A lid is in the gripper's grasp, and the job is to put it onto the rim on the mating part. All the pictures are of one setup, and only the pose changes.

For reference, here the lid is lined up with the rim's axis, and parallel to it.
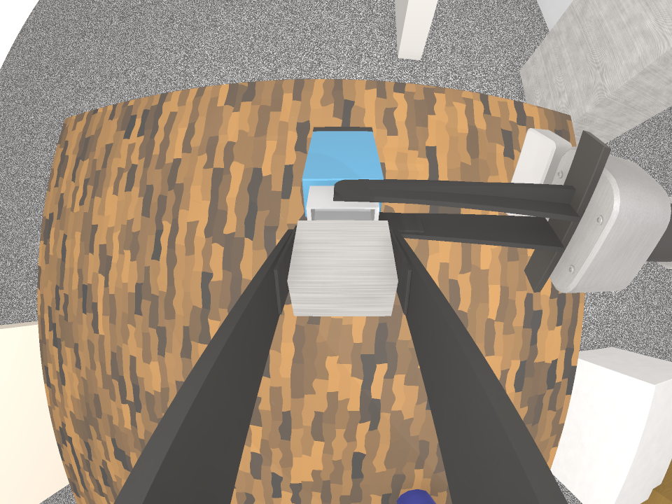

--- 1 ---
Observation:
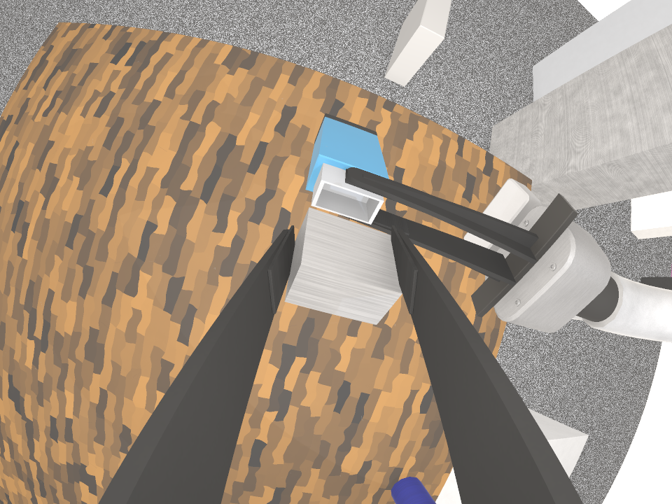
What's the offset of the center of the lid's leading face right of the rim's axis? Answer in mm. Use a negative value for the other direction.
-3

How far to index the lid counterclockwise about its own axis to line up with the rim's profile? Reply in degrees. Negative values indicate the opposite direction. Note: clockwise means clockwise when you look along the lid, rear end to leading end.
1

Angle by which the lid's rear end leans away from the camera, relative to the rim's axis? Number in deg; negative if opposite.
-1

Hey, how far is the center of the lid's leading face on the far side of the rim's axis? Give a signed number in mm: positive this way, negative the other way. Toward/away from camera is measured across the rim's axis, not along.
1

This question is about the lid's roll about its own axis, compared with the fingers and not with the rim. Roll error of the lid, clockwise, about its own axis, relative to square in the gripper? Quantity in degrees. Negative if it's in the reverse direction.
23
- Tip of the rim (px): (347, 203)
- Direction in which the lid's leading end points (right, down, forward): [0.00, -0.65, 0.76]

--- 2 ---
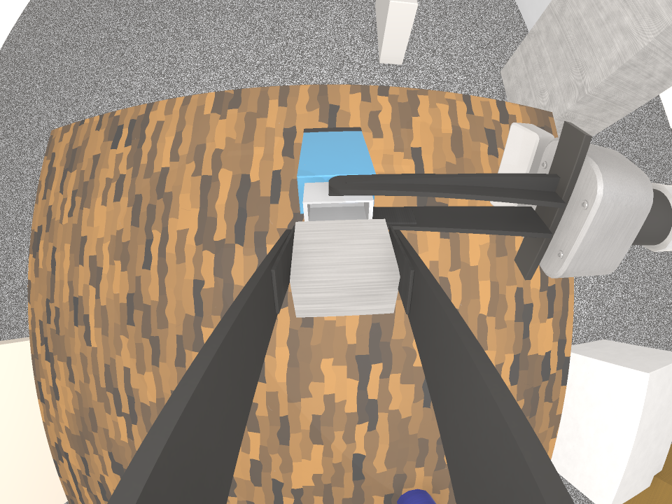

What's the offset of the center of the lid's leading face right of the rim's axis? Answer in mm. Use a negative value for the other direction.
0

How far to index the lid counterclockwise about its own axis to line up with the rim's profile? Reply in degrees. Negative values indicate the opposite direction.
0

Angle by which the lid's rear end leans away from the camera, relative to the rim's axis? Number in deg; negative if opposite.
0

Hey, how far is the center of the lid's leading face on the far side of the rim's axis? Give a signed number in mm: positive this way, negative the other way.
0

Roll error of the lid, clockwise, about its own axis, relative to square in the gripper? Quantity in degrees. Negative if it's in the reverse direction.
0
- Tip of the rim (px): (338, 215)
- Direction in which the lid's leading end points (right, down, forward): [-0.05, -0.66, 0.75]

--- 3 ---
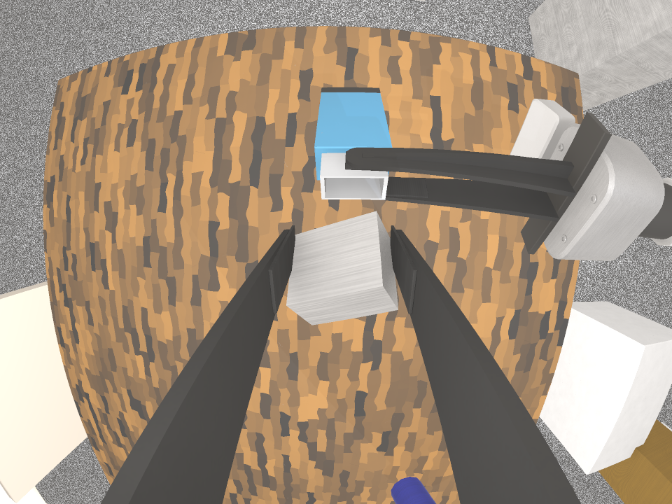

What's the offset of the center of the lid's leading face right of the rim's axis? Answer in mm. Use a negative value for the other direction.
-5

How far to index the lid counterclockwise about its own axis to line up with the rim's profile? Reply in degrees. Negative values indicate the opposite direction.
-24

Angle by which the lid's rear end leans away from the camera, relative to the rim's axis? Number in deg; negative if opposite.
-1

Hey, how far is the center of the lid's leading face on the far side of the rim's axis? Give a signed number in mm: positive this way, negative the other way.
0

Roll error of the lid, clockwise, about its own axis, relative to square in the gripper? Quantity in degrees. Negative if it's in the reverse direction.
-24
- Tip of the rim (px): (353, 188)
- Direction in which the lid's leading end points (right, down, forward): [0.01, -0.81, 0.59]

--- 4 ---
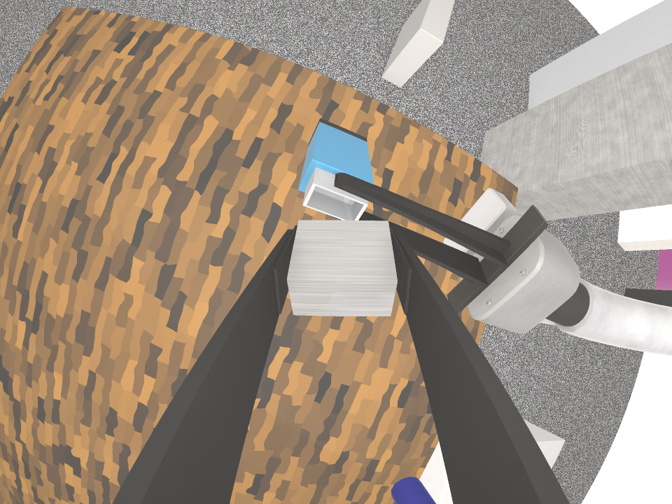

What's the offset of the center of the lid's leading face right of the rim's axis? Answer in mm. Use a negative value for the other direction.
4

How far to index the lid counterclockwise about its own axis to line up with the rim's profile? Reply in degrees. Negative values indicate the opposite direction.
-25

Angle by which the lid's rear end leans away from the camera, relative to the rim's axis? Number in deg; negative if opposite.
0

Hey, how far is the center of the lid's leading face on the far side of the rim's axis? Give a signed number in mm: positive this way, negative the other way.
-10

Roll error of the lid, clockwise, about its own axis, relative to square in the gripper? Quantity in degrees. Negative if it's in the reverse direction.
0
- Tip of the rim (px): (335, 204)
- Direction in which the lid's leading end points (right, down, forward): [0.02, -0.67, 0.74]

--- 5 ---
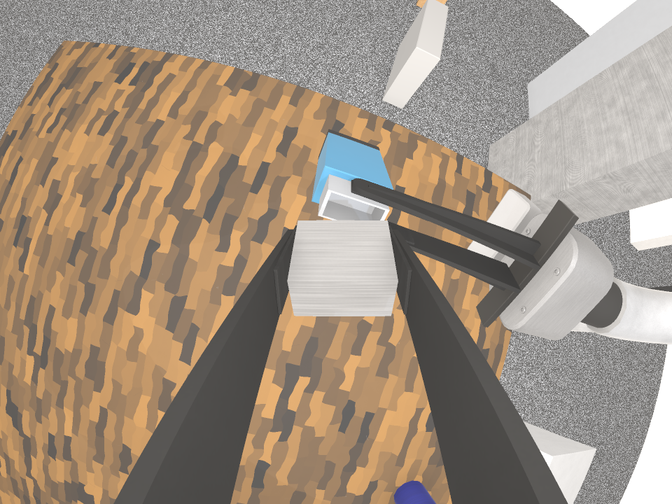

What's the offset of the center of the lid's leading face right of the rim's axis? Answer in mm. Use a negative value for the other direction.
-5

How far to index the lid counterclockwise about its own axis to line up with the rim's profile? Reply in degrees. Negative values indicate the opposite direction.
-21

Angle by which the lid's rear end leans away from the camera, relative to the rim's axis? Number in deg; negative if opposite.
5

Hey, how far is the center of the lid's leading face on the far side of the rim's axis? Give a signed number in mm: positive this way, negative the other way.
-2

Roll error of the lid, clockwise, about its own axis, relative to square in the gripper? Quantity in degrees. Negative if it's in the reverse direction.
0
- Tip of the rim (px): (353, 212)
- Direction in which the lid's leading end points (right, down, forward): [0.01, -0.68, 0.73]

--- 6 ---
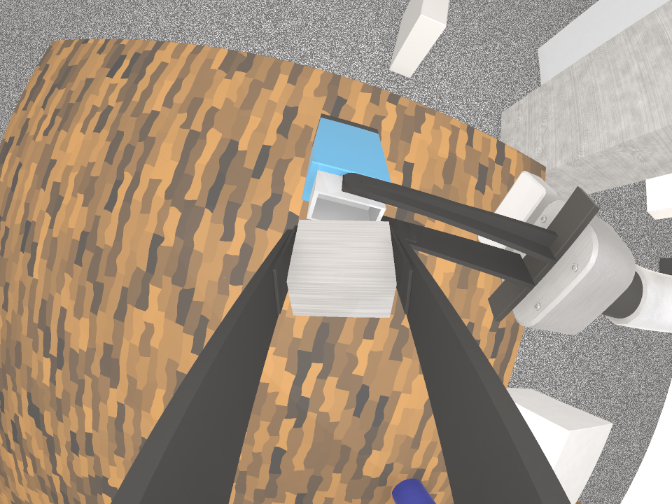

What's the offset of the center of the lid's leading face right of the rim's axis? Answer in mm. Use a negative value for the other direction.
-1

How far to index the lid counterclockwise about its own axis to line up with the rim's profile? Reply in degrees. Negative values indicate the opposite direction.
-17

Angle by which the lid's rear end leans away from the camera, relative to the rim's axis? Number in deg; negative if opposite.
1

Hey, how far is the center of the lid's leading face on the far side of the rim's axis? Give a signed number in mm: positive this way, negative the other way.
4

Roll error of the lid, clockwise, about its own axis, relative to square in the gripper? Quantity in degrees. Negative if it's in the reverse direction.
0
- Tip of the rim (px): (345, 213)
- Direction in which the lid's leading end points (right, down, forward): [0.04, -0.70, 0.72]

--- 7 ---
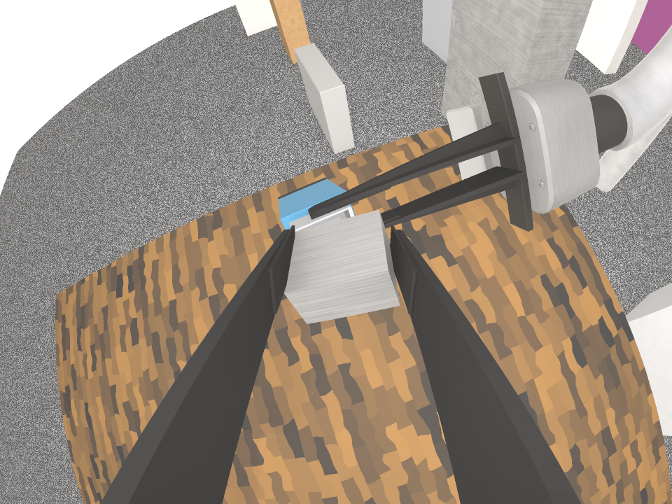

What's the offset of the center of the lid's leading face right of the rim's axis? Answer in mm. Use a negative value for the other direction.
3

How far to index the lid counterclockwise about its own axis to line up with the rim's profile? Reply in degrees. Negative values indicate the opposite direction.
-1

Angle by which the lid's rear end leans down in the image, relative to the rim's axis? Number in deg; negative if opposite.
23

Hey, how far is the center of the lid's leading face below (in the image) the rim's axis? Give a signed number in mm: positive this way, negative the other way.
-4

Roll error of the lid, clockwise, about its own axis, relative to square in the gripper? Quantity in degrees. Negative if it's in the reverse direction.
-19
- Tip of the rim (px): (326, 232)
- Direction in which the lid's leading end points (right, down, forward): [0.01, -0.68, 0.73]
